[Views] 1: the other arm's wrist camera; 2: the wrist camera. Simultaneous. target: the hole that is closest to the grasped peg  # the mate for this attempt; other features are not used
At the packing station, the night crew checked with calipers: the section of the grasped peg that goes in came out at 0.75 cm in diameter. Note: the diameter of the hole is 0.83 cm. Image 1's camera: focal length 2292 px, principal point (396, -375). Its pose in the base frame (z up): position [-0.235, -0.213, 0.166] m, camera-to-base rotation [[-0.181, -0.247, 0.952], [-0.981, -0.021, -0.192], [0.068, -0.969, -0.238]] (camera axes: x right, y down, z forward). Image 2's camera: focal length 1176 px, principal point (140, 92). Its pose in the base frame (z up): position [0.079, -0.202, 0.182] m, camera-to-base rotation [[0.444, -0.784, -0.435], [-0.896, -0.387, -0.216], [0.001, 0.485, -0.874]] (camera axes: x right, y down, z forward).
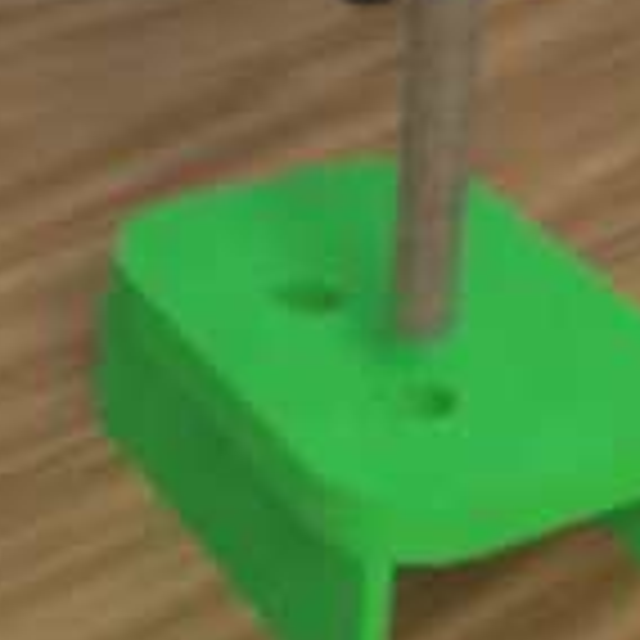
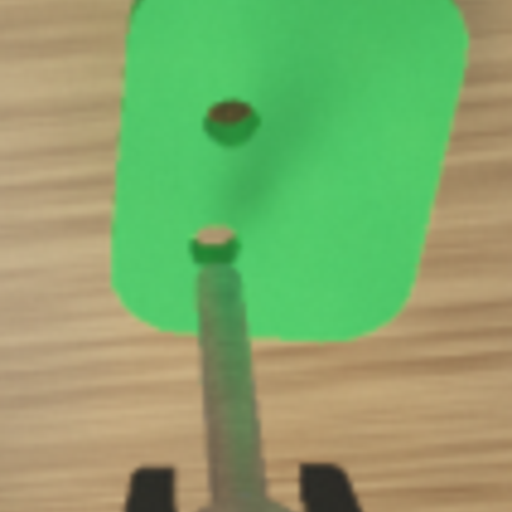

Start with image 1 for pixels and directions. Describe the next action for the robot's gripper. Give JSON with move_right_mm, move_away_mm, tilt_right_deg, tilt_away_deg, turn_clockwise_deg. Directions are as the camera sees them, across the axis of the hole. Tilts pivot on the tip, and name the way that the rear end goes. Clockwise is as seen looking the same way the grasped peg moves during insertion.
{"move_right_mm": 0.0, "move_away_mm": 0.0, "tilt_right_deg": 0, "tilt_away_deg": 0, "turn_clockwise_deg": 0}
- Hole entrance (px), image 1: (416, 396)
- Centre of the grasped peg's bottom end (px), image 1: (422, 323)
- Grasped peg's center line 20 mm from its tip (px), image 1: (435, 153)
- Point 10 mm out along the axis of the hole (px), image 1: (422, 313)
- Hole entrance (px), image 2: (215, 248)
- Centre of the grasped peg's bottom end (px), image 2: (218, 282)
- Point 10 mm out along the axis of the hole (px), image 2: (219, 286)
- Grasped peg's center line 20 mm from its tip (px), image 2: (227, 370)
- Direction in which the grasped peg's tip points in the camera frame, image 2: [0.00, -0.49, 0.87]
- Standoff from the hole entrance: 8.8 mm
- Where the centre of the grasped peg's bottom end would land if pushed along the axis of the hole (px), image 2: (215, 248)
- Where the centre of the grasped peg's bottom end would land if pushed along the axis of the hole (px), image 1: (416, 396)
